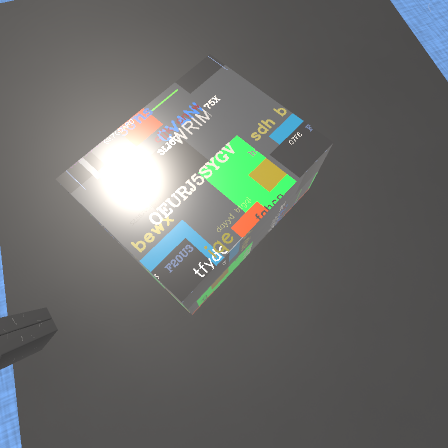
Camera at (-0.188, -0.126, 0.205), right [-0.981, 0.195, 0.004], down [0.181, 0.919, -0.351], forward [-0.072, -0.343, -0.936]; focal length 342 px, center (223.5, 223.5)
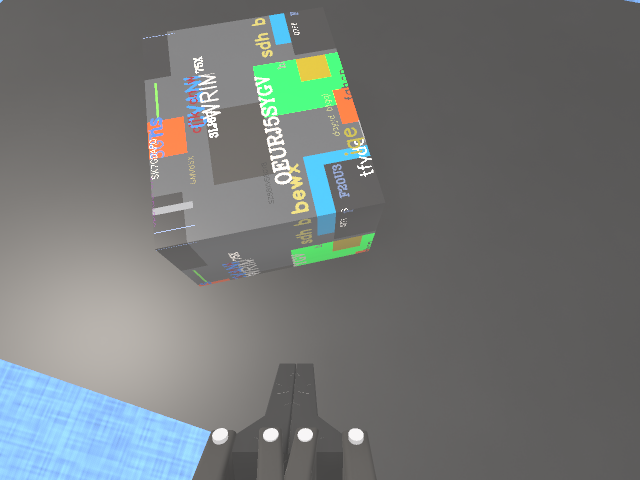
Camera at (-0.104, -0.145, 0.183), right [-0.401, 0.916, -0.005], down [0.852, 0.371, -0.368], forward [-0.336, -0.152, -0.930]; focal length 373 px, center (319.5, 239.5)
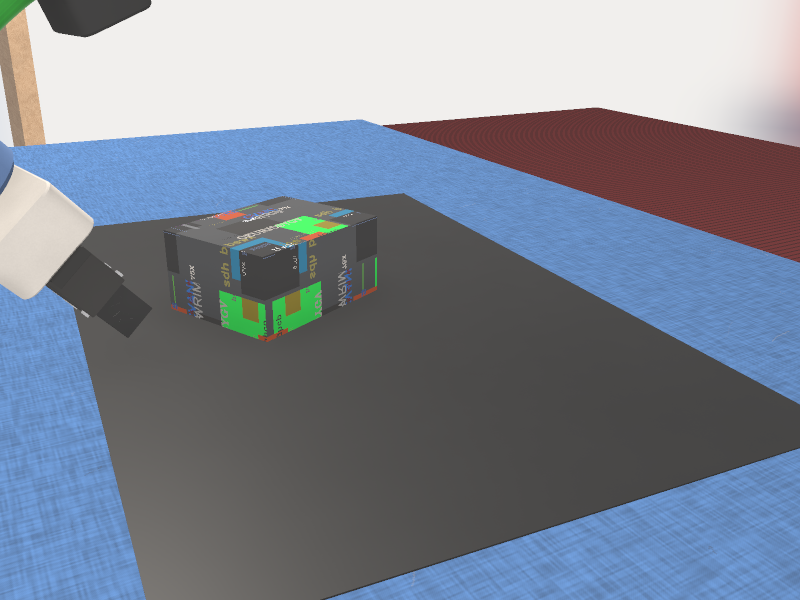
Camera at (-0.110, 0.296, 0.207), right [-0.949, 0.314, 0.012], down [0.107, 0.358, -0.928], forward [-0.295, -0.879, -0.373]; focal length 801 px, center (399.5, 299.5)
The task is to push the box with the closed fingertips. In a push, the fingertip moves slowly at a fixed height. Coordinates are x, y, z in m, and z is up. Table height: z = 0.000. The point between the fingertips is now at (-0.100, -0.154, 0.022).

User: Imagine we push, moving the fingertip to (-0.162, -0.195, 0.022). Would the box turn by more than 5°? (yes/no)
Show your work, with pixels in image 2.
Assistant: The push goes from (296, 385) to (273, 220).
In image 2, it goes mostly up.
The center of mass is at (260, 148). Projected to the push's height, it's at (262, 154).
The push's line passes through the center of mass.
Pushing up, through the center of mass, slides it with almost no turn.
Answer: no
